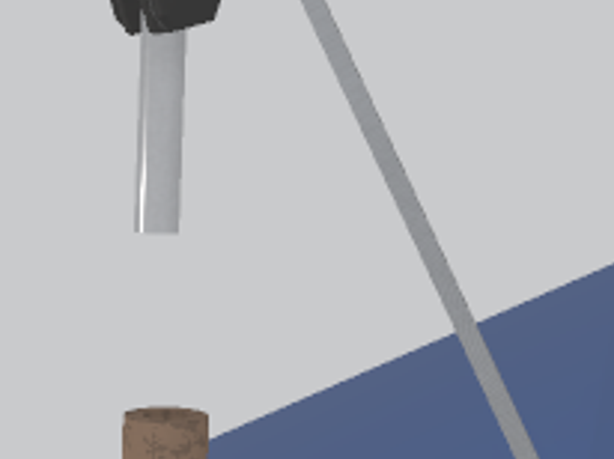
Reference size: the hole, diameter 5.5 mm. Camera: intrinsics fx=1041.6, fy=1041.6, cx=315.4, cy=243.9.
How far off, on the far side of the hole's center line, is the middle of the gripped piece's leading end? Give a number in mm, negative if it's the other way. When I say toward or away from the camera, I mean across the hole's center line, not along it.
-1.0
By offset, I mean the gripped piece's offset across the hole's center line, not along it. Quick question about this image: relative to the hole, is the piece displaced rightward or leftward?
It's displaced leftward.
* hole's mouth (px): [166, 414]
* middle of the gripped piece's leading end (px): [156, 233]
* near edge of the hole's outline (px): [166, 419]
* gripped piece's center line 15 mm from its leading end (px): [161, 101]
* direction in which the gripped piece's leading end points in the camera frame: [-0.04, 1.00, 0.03]
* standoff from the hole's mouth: 21.1 mm
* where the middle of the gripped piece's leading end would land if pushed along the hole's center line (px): [150, 416]
